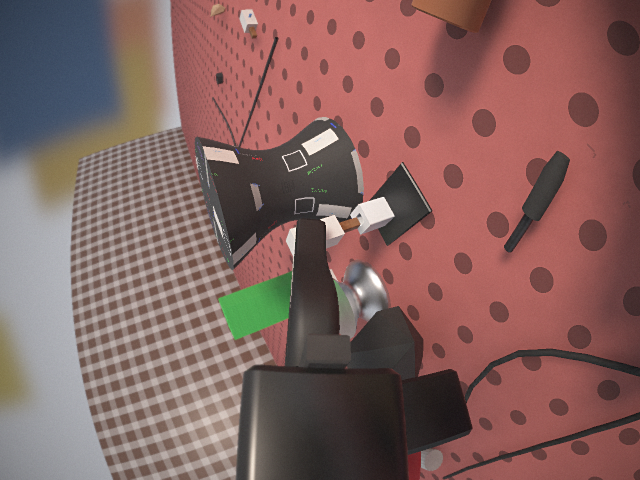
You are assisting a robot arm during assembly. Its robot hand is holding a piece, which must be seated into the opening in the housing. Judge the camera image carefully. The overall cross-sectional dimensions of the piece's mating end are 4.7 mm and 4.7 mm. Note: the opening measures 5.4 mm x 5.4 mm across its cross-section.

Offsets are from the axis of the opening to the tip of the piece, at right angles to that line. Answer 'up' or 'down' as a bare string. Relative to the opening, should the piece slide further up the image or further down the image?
up

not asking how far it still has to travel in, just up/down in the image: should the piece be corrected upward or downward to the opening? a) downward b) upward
b
